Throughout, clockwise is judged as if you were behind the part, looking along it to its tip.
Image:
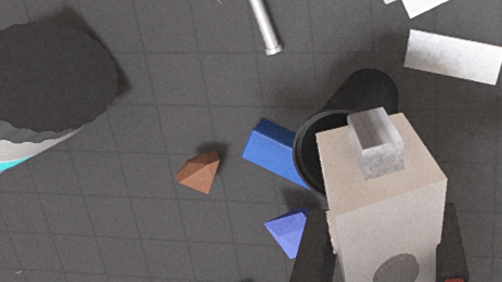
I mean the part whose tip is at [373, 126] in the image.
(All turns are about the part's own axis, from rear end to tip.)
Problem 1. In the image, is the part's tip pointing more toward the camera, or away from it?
Toward
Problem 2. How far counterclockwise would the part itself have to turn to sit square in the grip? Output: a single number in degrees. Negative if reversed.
+19
